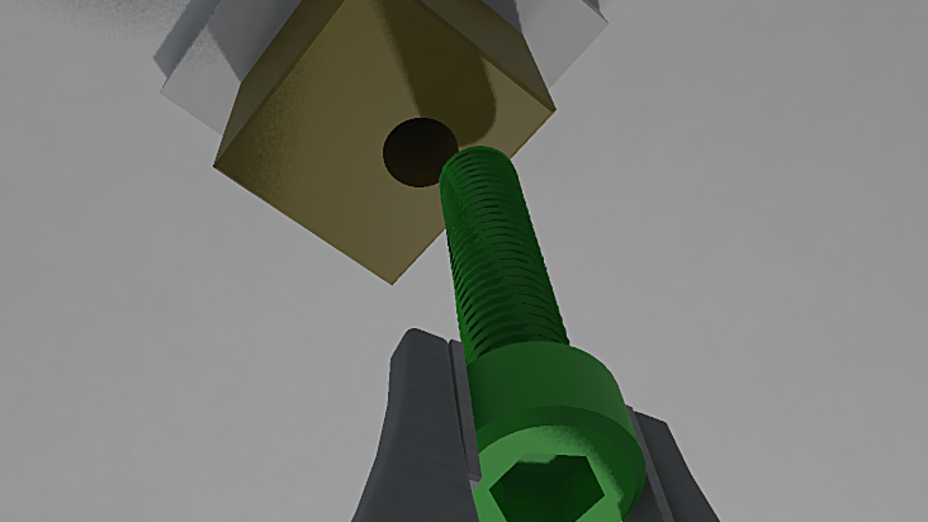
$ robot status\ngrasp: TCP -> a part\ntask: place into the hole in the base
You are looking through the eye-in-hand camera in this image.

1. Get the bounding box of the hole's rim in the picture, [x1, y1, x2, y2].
[382, 117, 458, 187]
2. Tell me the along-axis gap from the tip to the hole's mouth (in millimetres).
10.9 mm
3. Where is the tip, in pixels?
[477, 180]
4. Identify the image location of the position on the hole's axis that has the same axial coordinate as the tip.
[423, 183]
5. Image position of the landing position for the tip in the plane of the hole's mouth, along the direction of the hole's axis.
[471, 150]
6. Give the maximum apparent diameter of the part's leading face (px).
77 px
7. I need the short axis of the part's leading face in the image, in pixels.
68 px
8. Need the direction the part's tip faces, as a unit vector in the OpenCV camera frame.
[-0.01, -0.53, 0.85]
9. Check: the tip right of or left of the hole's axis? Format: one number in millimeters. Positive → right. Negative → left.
8.1
